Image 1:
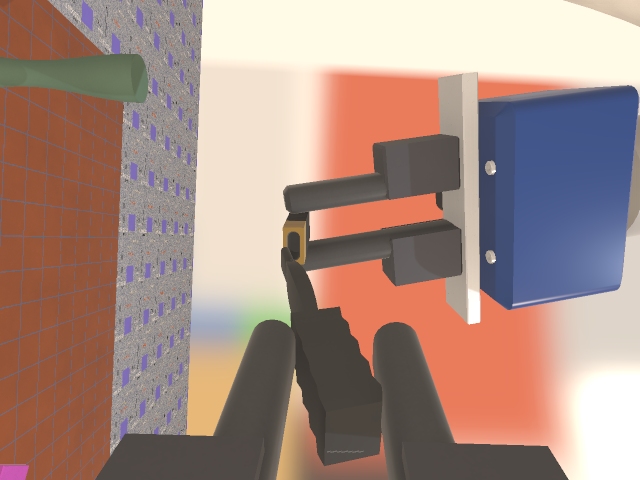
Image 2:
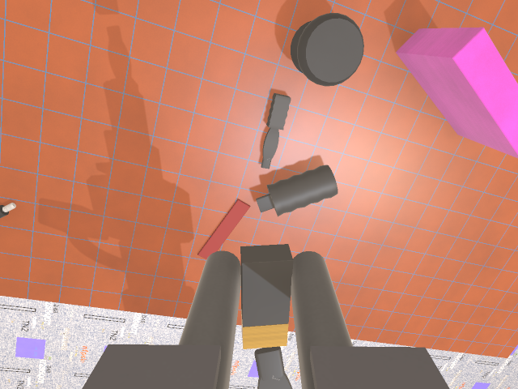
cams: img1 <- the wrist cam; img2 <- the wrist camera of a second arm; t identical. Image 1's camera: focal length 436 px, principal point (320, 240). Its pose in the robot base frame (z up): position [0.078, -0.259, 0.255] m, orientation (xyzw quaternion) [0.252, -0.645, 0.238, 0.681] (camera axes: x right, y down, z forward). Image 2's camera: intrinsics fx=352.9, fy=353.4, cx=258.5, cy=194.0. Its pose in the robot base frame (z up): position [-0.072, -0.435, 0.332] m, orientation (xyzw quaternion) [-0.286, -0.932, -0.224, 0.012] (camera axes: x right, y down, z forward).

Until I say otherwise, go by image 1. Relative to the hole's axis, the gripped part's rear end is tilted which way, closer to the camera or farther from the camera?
farther
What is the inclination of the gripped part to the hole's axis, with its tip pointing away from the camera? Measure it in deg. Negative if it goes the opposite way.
-3
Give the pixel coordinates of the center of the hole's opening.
(293, 246)
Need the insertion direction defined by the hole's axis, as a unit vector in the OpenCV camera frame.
[0.04, -0.29, 0.96]
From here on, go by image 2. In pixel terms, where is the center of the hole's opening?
(263, 337)
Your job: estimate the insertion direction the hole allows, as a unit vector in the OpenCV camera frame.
[0.01, -0.88, -0.47]
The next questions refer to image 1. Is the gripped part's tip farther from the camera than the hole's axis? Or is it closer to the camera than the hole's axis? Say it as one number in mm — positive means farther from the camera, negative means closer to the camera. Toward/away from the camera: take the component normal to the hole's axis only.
2.2
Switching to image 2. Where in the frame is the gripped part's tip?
(267, 349)
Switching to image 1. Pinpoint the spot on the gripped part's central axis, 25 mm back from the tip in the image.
(300, 299)
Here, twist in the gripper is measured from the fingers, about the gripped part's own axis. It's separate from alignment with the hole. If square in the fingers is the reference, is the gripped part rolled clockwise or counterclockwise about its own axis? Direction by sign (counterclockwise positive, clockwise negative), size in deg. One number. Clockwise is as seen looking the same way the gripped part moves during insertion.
-1
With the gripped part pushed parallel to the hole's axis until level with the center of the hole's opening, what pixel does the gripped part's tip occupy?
(287, 250)
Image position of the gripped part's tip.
(285, 258)
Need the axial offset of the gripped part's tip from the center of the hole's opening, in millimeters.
8.3
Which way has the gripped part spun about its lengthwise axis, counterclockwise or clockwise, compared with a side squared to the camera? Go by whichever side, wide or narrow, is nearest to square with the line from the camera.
clockwise
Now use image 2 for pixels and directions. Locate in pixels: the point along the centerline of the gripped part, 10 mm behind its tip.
(272, 375)
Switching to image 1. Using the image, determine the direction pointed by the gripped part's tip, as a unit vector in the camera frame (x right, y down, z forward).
[-0.25, -0.41, 0.88]
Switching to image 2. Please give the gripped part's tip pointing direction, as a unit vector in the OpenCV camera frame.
[-0.16, -0.96, -0.22]
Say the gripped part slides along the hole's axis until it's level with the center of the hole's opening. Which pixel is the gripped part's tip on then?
(268, 331)
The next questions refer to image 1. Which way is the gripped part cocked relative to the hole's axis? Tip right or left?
left
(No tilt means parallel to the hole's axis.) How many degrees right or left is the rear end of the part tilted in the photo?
18° right.
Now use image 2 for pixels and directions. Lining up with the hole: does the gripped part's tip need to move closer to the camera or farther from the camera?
closer
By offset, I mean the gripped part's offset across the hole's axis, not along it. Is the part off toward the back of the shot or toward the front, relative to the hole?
Toward the back
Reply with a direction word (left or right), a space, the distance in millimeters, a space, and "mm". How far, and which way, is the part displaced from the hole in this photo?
right 1.3 mm
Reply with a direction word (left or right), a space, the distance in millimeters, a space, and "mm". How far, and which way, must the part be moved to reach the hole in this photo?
left 1.3 mm
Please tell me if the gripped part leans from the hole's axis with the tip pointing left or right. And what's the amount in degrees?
11° left
